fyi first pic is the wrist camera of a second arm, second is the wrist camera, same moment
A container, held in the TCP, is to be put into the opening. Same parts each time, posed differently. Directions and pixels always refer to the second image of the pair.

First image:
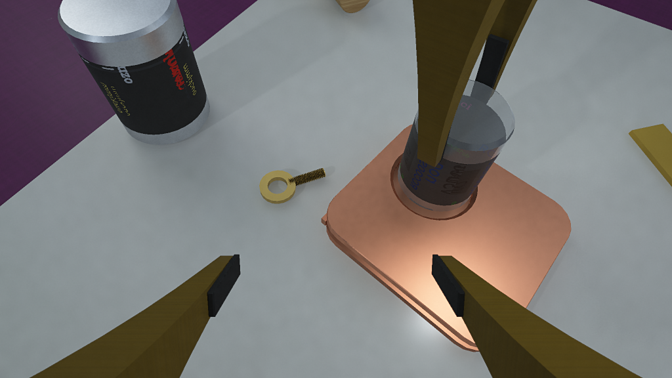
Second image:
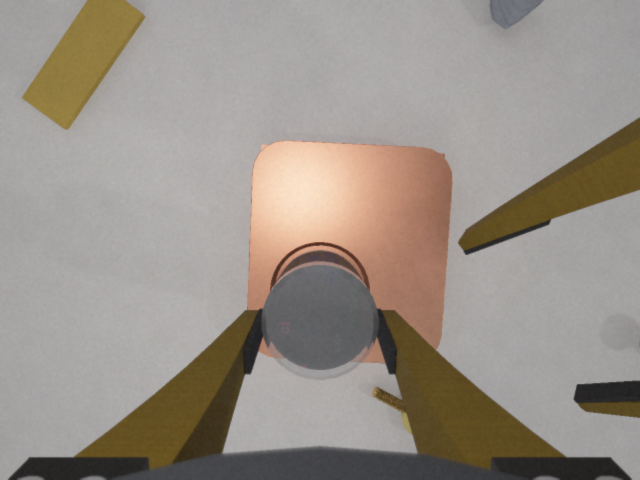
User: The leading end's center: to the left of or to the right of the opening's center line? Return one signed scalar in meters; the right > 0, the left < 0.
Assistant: 0.000
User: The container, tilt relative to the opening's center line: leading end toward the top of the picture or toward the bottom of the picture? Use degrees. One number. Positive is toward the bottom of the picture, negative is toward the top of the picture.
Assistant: 0
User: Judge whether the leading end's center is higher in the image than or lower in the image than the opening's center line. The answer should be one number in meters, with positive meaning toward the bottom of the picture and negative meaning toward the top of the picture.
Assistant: 0.000
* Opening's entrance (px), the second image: (319, 291)
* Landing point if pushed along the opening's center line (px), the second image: (319, 291)

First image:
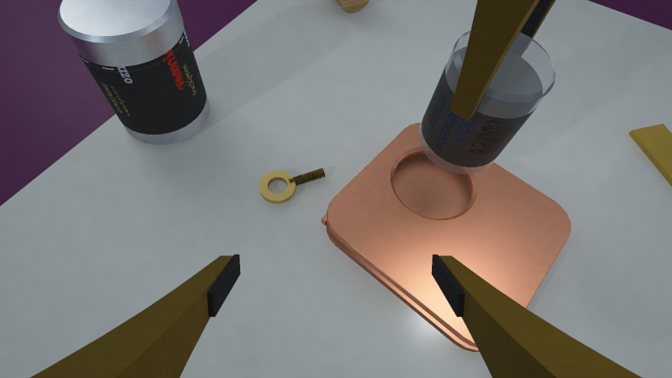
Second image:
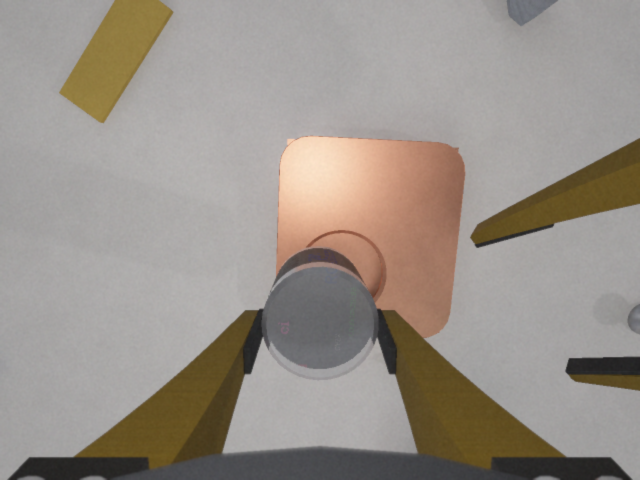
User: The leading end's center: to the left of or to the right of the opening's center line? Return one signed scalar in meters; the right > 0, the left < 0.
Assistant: -0.013
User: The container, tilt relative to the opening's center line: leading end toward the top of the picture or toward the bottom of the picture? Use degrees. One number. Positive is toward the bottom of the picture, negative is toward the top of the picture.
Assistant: 3
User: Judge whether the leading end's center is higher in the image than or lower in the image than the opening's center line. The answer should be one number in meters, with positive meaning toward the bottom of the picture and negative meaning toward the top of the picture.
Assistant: 0.001
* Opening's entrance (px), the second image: (341, 274)
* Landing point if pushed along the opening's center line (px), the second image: (318, 275)

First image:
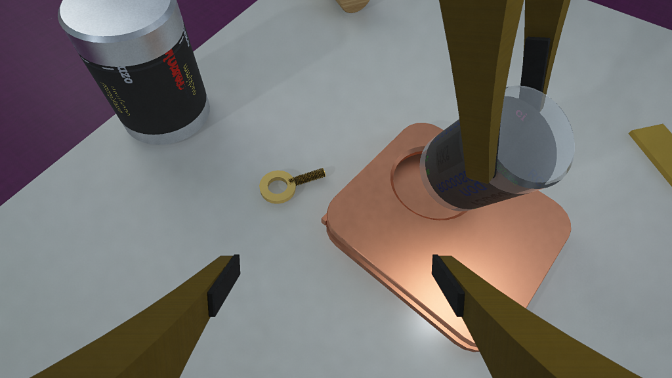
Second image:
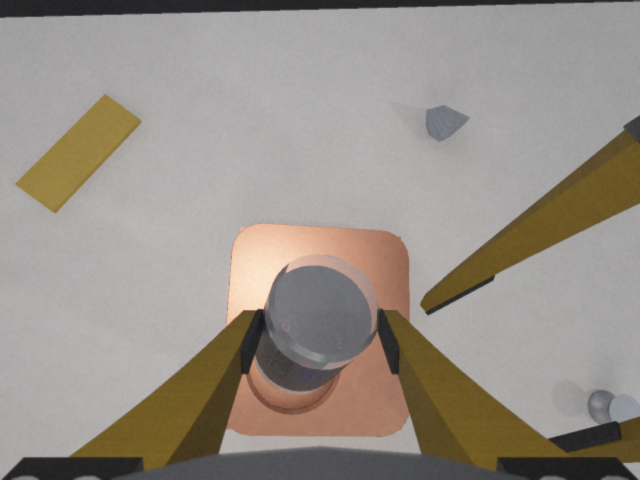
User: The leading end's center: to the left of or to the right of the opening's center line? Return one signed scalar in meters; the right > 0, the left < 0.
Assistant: 0.000
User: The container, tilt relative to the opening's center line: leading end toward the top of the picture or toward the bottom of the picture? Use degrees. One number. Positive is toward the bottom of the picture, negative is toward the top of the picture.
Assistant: 19
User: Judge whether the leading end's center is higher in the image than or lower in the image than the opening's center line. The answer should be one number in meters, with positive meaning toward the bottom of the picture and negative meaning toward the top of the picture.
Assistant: -0.008
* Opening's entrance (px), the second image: (293, 363)
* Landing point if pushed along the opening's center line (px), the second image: (294, 347)
